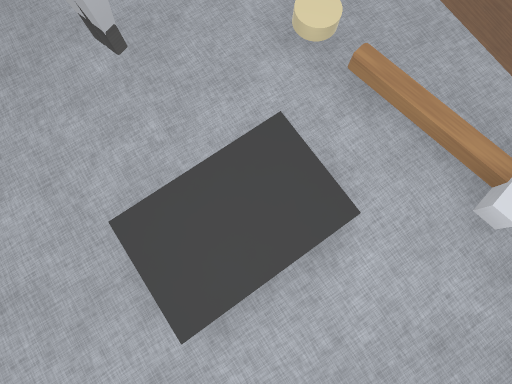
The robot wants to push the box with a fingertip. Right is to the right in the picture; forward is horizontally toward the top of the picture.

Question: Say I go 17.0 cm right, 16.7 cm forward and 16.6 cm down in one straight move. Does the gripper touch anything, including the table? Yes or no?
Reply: Yes
